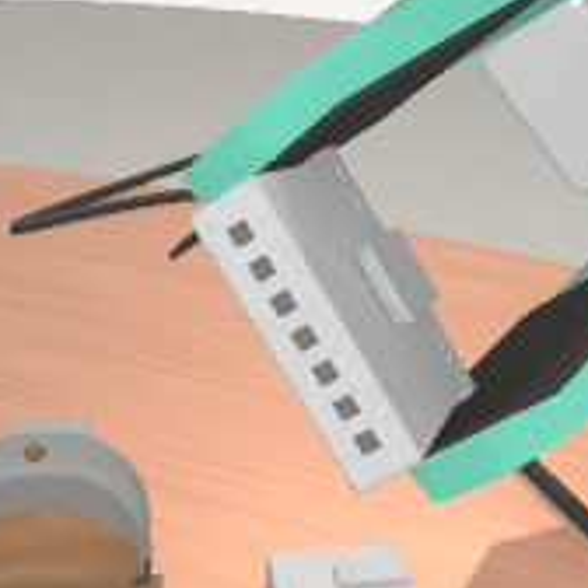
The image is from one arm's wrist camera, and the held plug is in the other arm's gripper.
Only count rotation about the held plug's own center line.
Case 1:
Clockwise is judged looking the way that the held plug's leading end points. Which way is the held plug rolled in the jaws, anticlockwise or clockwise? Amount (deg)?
anticlockwise, 6.0 deg
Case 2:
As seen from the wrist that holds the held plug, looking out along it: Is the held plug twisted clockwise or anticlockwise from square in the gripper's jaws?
anticlockwise
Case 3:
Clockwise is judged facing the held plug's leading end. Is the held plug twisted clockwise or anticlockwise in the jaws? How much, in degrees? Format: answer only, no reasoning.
clockwise, 6.0 deg
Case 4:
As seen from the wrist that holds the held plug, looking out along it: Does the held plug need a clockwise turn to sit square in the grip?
yes
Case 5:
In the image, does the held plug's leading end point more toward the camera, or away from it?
toward
